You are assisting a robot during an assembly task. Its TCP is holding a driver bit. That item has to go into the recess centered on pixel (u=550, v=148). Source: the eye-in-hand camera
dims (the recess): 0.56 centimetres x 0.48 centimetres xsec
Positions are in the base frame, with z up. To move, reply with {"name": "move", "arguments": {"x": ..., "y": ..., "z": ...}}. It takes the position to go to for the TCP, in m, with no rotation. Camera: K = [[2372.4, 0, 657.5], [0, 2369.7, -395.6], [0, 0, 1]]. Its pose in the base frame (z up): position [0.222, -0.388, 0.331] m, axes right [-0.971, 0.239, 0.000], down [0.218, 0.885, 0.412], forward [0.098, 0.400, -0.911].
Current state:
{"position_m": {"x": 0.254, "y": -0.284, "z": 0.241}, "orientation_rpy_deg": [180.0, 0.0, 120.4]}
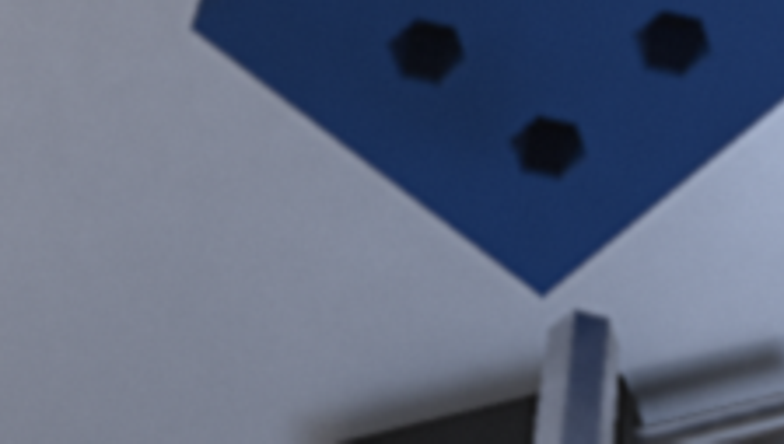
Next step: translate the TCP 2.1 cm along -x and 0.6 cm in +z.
{"name": "move", "arguments": {"x": 0.233, "y": -0.284, "z": 0.247}}
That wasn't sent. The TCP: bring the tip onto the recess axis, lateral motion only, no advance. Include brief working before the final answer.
Now at {"x": 0.254, "y": -0.284, "z": 0.241}
Move by {"x": 0.002, "y": -0.004, "z": 0.000}
x: 0.254 + 0.002 = 0.256
y: -0.284 - 0.004 = -0.288
z: 0.241 + 0.000 = 0.241
Answer: {"name": "move", "arguments": {"x": 0.256, "y": -0.288, "z": 0.241}}
